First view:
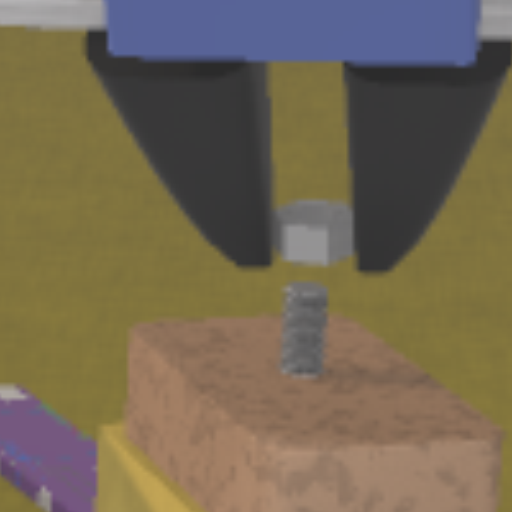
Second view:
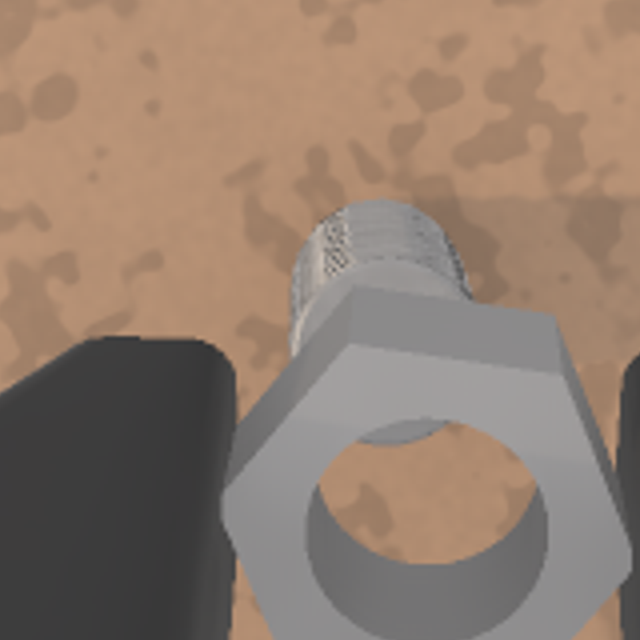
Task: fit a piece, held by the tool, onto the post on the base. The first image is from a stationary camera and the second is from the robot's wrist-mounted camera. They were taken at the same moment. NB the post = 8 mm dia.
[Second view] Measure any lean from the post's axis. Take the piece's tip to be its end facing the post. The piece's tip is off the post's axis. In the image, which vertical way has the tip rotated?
Up

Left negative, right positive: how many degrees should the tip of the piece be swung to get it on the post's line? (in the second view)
-3°

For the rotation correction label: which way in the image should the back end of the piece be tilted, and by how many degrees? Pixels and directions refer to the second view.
Right, 3°

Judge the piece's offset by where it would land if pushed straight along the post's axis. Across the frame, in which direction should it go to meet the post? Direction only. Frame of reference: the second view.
left

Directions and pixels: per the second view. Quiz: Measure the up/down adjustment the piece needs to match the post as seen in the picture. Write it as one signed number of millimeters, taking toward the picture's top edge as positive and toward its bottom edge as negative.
+2.4 mm

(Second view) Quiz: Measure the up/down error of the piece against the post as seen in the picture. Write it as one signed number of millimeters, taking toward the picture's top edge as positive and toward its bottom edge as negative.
-2.4 mm
